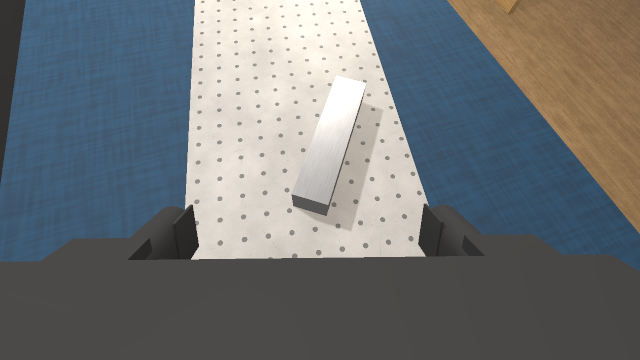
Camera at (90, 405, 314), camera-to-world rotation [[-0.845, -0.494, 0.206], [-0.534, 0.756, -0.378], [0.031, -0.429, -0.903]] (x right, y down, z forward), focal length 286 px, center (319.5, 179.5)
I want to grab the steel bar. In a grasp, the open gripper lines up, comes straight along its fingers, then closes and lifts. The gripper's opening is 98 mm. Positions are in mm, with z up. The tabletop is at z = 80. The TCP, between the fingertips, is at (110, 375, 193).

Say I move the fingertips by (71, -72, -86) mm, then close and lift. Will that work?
No.

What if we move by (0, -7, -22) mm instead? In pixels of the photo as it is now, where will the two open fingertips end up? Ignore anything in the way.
(221, 226) and (411, 225)

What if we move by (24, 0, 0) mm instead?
(155, 197) and (372, 196)

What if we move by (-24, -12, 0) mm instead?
(259, 232) and (482, 230)

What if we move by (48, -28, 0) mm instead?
(162, 131) and (357, 131)
